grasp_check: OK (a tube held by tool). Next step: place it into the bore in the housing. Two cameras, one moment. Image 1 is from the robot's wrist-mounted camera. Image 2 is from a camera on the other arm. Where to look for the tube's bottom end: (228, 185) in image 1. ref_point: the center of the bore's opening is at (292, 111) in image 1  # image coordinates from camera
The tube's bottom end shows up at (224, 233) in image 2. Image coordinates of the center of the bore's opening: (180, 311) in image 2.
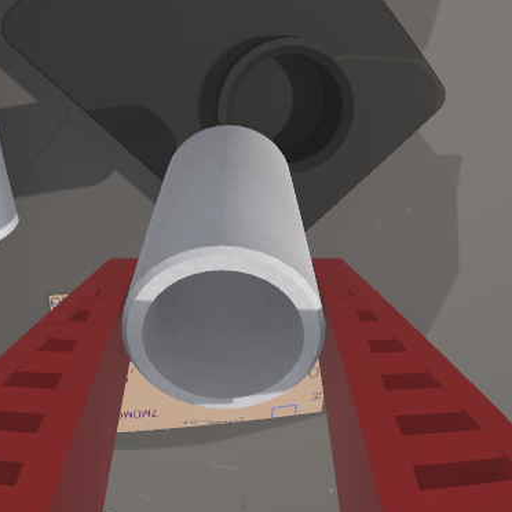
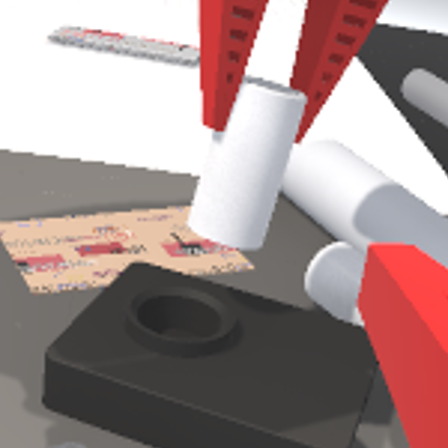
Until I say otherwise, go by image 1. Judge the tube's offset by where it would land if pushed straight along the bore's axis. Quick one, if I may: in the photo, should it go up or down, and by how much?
Up, 9.9 mm
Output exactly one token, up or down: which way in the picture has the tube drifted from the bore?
down
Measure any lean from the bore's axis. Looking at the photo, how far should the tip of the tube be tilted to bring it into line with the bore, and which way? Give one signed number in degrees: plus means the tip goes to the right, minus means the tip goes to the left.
-11°
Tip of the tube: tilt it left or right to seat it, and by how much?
Left by 11°
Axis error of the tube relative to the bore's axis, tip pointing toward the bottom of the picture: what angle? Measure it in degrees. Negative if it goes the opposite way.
-3
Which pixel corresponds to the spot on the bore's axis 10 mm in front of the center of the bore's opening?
(306, 120)
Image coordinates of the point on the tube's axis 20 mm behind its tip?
(226, 235)
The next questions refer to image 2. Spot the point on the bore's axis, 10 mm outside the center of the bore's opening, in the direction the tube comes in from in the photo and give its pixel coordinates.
(184, 281)
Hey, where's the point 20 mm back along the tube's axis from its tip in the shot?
(243, 169)
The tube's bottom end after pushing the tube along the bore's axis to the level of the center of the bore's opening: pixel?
(215, 287)
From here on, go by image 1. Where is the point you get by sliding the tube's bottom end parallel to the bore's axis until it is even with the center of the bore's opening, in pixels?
(213, 158)
